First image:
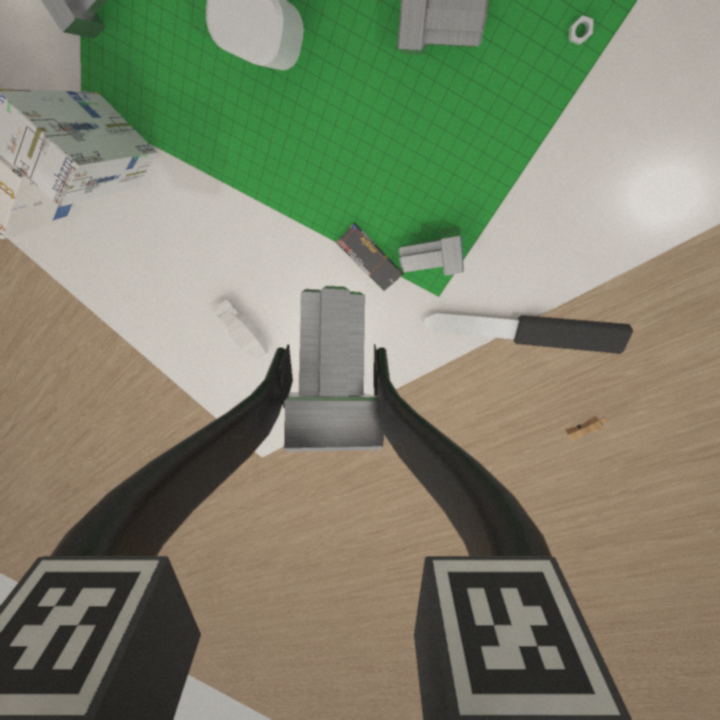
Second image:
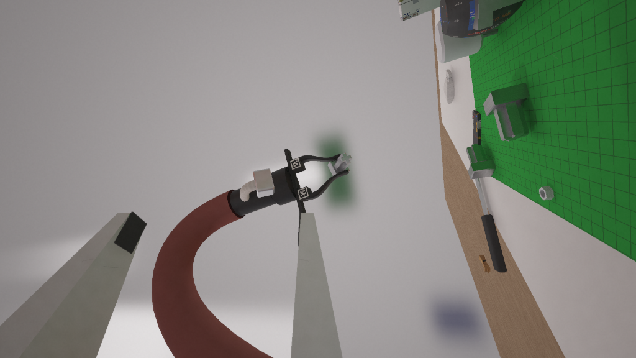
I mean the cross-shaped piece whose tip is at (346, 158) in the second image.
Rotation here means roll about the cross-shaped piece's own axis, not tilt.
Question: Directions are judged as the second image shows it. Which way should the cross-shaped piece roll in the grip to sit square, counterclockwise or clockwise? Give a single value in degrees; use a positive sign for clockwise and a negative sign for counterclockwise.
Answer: 11

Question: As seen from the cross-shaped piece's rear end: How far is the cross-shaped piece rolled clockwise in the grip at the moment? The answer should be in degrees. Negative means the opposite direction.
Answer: 11
